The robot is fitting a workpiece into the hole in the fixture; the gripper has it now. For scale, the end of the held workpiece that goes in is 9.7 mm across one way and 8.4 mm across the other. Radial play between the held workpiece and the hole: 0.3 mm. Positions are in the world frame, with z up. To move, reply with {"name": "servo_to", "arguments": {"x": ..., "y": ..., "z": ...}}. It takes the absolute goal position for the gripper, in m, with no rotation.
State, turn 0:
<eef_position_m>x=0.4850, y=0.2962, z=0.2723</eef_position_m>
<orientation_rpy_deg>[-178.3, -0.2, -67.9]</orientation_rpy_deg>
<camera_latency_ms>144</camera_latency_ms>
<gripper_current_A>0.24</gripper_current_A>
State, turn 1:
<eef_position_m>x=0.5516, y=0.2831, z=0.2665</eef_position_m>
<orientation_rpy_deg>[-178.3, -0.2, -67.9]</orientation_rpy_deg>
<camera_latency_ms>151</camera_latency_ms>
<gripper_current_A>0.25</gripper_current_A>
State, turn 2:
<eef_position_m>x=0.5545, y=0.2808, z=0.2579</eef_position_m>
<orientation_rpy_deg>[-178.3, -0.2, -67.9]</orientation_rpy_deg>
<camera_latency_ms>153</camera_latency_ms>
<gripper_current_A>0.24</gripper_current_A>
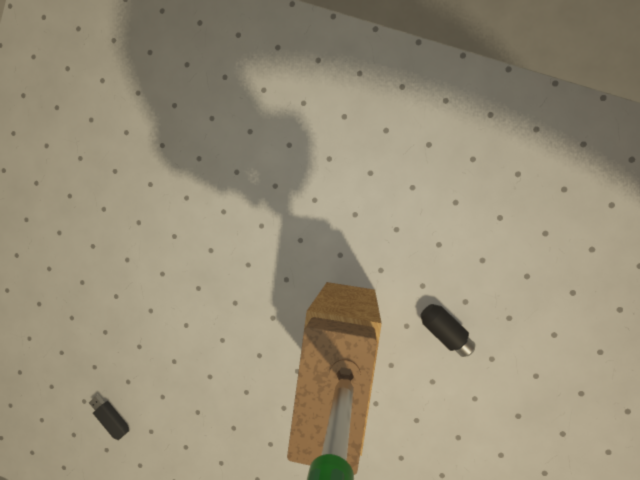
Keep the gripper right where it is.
{"name": "servo_to", "arguments": {"x": 0.5545, "y": 0.2808, "z": 0.2579}}
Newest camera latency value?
153 ms
